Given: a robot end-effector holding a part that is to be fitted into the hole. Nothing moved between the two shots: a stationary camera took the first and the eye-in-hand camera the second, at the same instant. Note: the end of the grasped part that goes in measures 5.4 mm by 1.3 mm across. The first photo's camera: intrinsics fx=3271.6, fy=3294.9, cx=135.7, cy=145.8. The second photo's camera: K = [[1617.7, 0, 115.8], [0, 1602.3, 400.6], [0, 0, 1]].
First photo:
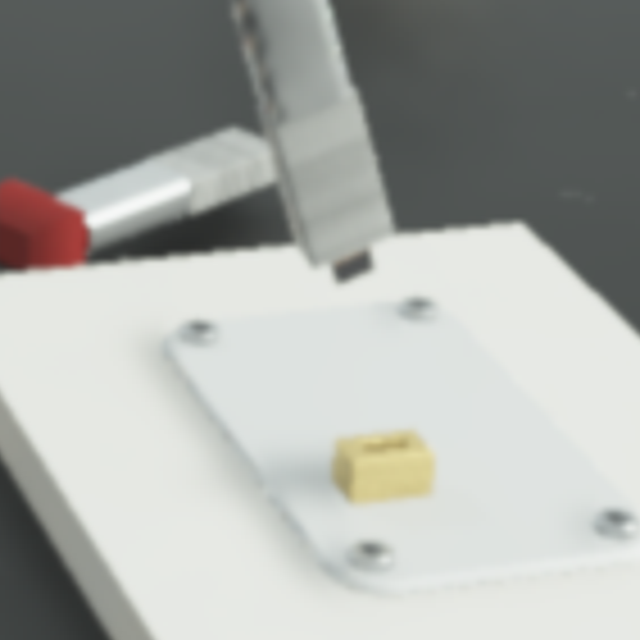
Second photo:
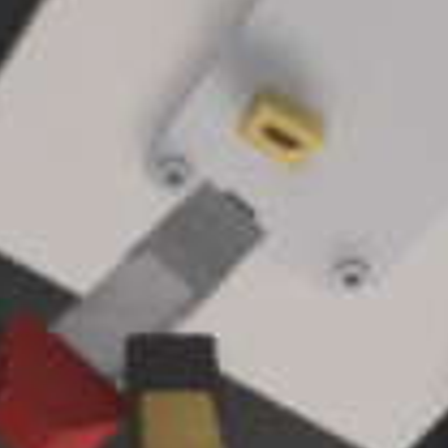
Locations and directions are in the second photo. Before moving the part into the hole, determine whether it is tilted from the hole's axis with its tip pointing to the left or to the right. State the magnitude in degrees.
20° right

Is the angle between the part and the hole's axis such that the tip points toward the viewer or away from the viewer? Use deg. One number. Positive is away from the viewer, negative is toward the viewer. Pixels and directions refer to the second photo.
6

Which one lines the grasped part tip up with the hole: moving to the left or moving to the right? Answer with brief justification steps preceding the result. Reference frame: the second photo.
Tip at (241, 203), hole at (281, 139)
Gap along the axis ≈ 23.1 mm
Pushed straight in, it lands at (250, 117)
Its miss has a component of 33.1 px to the left
Scale that way ≈ 7.08 px/mm
Offset = 33.1 / 7.08 = 4.7 mm
=> right

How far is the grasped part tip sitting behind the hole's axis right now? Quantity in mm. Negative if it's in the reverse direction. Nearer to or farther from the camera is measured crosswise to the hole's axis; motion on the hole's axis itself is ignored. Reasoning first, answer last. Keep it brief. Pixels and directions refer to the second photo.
The second photo: tip at (241, 203), hole at (281, 139)
The first photo: tip at (355, 276), hole at (385, 443)
Let g be the gap along the axis, d the offset away from the second photo's camera, and s the offset to the right in the second photo
s ≈ -4.7 mm
In the second photo it looks 8.7 mm out along the axis: 0.49 g + 0.87 d + 0.02 s = 8.7
In the first photo it looks 19.6 mm out along the axis: 0.89 g - 0.27 d + 0.37 s = 19.6
Solving: g = 23.1 mm, d = -2.9 mm
=> -2.9

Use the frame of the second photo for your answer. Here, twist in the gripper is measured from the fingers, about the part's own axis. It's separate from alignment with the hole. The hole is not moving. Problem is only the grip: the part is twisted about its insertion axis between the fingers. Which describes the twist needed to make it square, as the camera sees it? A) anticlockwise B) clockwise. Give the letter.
A
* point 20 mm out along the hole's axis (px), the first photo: (397, 296)
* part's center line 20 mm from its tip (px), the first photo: (317, 141)
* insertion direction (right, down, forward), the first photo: [-0.04, 0.92, 0.38]
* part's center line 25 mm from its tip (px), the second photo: (159, 285)
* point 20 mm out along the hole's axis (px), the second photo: (276, 213)
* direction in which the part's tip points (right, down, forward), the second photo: [0.45, -0.48, 0.75]
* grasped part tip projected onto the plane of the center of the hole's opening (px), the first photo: (342, 447)

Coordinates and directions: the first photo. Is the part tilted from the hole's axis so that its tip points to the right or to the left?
right

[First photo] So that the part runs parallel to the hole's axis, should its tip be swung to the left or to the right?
left

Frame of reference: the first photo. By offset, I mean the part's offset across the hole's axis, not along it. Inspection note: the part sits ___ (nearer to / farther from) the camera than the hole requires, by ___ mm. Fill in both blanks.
Nearer to, 1.9 mm

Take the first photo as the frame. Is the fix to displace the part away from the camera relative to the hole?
Yes
